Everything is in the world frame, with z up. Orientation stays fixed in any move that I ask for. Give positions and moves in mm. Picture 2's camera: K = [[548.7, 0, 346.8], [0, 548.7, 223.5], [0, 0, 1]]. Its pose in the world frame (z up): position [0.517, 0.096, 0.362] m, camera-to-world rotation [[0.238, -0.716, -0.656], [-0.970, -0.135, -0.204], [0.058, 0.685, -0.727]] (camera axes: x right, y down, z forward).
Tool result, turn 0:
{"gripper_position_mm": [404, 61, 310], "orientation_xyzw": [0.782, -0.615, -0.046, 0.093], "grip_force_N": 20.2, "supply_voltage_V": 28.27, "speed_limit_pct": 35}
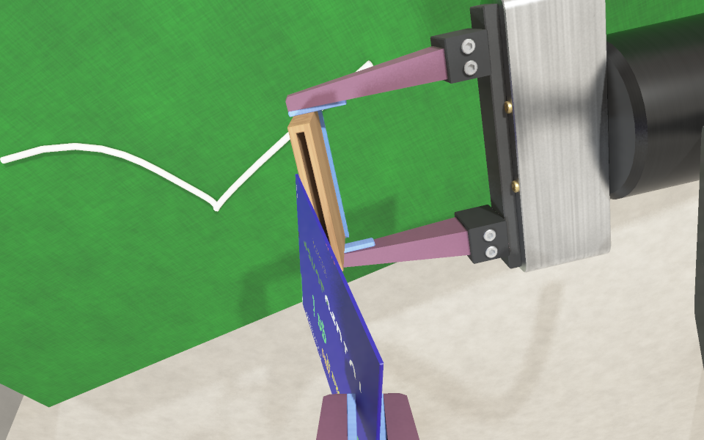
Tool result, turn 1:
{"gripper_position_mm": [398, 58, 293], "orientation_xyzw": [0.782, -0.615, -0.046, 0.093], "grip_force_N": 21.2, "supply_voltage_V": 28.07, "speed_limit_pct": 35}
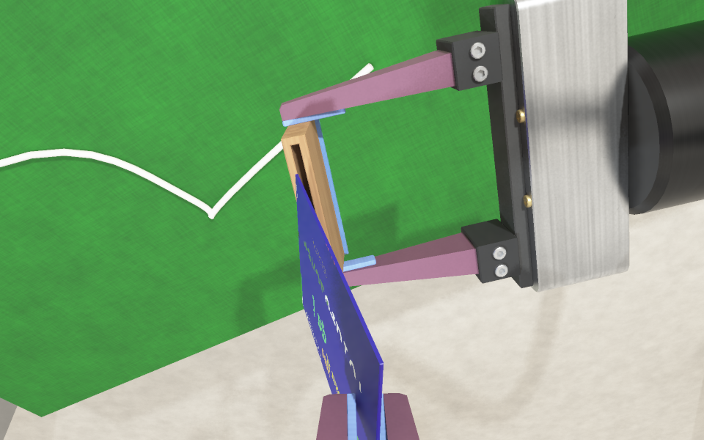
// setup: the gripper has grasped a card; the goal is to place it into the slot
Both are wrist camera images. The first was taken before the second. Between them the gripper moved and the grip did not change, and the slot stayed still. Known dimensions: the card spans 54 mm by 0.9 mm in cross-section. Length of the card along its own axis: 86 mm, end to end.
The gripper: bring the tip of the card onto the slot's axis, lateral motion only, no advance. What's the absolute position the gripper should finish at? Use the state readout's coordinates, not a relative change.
[405, 55, 291]
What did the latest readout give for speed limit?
35%
